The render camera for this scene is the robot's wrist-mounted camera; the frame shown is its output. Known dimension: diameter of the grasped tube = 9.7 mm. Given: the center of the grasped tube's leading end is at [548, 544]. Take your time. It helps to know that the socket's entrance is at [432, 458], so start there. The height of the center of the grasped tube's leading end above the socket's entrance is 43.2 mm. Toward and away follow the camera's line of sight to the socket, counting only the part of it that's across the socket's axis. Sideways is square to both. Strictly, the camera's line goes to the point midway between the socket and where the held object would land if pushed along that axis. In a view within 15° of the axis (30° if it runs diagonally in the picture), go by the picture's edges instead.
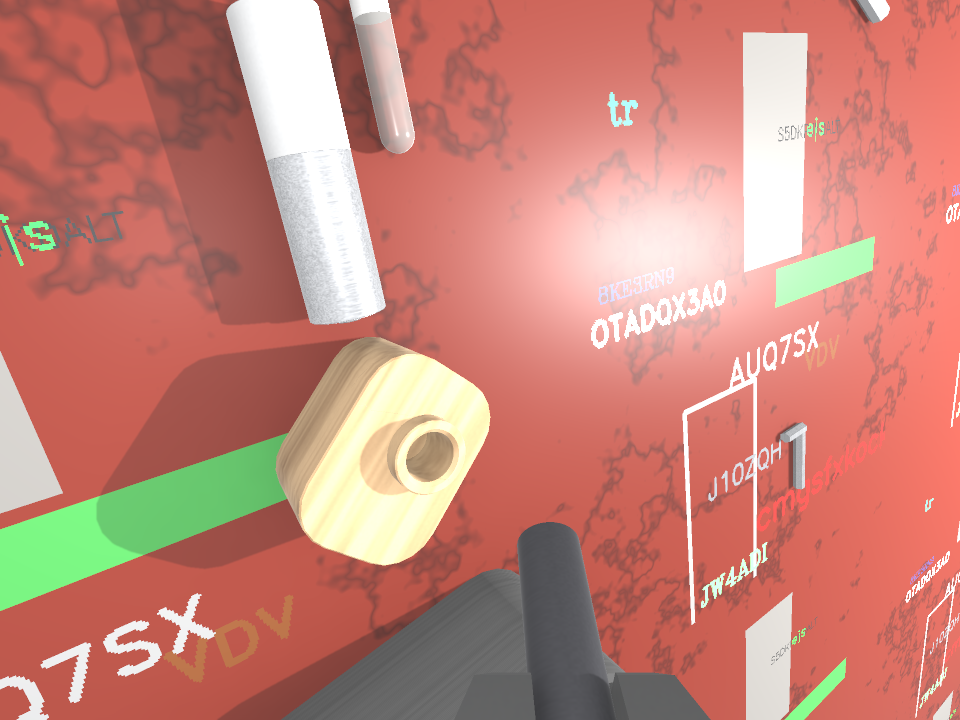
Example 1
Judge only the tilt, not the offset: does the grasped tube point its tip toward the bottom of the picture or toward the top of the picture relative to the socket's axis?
up

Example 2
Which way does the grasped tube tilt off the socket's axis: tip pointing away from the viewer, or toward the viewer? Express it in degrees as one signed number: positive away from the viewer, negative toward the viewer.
10

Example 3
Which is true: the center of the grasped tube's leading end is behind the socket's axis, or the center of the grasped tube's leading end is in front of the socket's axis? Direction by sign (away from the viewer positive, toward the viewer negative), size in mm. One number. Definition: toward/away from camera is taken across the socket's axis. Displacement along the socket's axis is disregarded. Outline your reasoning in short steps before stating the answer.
Tip at [548, 544], socket at [432, 458]
Gap along the axis ≈ 43.2 mm
Pushed straight in, it lands at [429, 453]
Its miss has a component of 4.8 px toward the viewer
Scale that way ≈ 3.7 px/mm
Offset = 4.8 / 3.7 = 1.3 mm
Answer: -1.3

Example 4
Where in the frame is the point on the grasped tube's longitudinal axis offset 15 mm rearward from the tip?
[560, 634]

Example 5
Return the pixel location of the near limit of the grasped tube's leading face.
[529, 527]

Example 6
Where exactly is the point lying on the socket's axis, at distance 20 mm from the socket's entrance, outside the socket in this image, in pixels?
[476, 493]

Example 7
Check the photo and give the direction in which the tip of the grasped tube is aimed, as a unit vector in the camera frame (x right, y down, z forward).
[0.00, -0.49, 0.87]
